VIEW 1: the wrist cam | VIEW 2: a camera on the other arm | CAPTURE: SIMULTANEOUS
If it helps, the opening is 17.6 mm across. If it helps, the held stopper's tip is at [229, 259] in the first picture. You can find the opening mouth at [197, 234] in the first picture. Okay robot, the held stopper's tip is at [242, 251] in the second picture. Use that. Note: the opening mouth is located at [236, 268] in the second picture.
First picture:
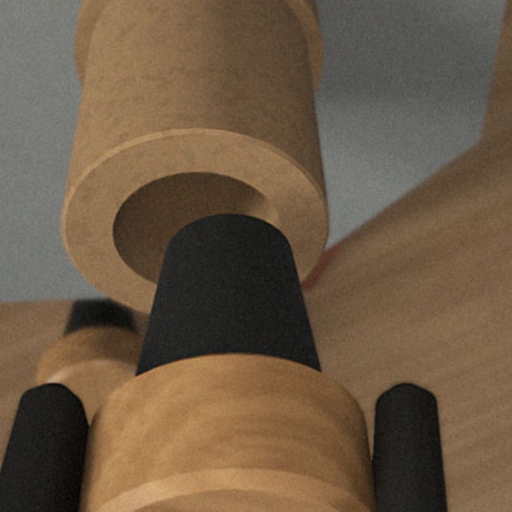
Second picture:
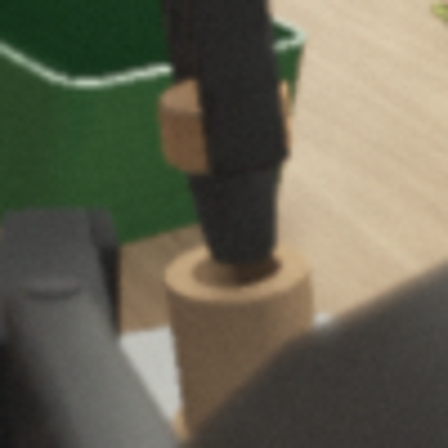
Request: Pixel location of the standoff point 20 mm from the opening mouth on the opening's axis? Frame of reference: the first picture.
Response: [195, 391]
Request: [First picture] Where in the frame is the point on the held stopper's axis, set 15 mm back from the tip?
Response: [229, 381]
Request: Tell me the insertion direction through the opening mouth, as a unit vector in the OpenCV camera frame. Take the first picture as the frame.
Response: [-0.09, -0.65, 0.75]
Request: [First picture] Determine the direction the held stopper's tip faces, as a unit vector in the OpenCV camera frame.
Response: [-0.08, -0.66, 0.75]
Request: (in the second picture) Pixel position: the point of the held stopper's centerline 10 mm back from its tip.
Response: [236, 202]
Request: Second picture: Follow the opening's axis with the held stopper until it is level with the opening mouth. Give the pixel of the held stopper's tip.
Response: [245, 274]
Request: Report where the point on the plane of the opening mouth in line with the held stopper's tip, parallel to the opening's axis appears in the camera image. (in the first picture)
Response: [228, 225]
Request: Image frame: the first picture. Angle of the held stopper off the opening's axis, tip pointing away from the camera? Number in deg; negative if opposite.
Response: -1
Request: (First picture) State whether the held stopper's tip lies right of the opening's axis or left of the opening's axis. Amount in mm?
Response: 3.2 mm right
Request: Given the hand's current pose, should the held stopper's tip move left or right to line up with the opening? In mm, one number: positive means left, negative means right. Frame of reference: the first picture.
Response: 3.2
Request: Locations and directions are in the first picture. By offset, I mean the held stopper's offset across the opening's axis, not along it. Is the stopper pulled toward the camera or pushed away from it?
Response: pulled
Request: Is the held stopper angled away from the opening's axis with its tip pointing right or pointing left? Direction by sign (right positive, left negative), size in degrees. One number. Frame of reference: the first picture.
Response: 1
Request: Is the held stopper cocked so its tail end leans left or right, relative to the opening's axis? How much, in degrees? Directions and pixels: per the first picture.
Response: 1° left
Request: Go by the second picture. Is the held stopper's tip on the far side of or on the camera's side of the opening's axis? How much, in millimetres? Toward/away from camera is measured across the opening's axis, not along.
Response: 3.1 mm to the camera's side
